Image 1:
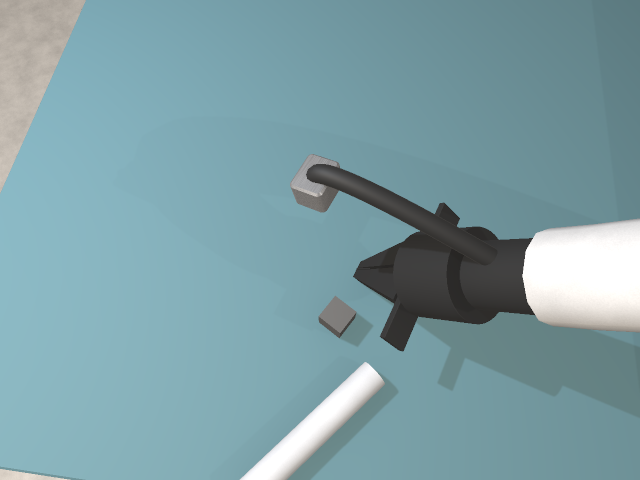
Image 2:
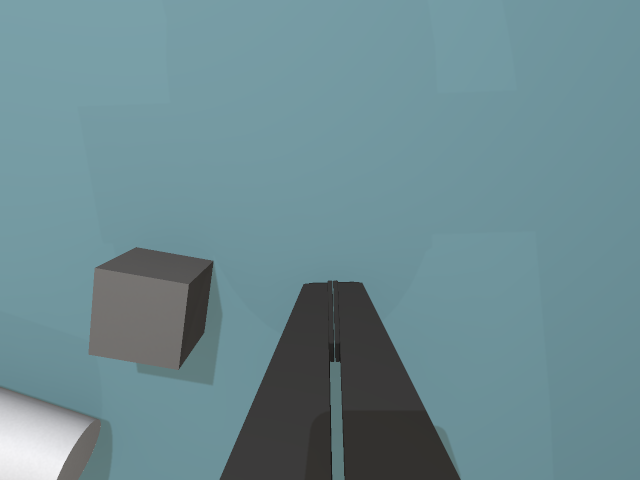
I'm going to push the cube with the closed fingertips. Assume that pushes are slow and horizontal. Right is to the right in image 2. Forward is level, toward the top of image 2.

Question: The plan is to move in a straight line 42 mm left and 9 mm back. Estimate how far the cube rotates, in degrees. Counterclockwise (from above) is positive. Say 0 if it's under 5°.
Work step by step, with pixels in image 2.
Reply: The push goes from (332, 291) to (194, 319).
In image 2, it goes mostly left.
The center of mass is at (155, 304). Projected to the push's height, it's at (165, 295).
The push's line passes below the center of mass.
Pushing left, below the center of mass, turns it clockwise.
Answer: -37

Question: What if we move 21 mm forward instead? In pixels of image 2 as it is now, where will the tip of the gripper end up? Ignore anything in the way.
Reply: (333, 222)
